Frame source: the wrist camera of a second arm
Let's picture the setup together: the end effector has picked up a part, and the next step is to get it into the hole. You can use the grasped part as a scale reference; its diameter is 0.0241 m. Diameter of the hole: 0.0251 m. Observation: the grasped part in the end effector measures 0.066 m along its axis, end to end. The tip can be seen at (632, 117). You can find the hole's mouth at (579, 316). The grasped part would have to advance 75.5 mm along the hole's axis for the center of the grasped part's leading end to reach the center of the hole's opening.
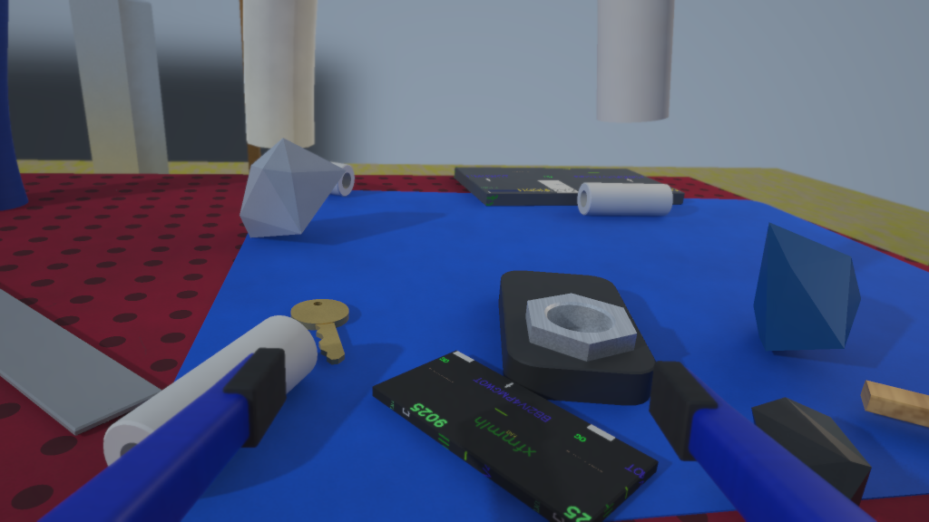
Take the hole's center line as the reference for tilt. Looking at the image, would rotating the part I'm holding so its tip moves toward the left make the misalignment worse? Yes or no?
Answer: No
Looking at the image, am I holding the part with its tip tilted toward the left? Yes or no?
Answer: No
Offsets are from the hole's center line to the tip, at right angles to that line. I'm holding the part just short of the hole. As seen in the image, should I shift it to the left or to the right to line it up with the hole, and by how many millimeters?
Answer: To the left, 7.4 mm
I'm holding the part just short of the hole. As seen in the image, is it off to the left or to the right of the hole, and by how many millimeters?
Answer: To the right, 7.4 mm
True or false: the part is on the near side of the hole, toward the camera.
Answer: False
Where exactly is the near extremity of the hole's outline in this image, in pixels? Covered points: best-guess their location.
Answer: (577, 330)
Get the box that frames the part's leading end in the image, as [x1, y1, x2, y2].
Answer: [596, 112, 668, 122]
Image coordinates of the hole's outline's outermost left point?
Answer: (547, 310)
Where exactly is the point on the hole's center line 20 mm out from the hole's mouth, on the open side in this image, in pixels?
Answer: (587, 268)
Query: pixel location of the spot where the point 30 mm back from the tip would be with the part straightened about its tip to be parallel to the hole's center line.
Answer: (647, 24)
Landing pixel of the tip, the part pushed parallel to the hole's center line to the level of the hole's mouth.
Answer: (599, 314)
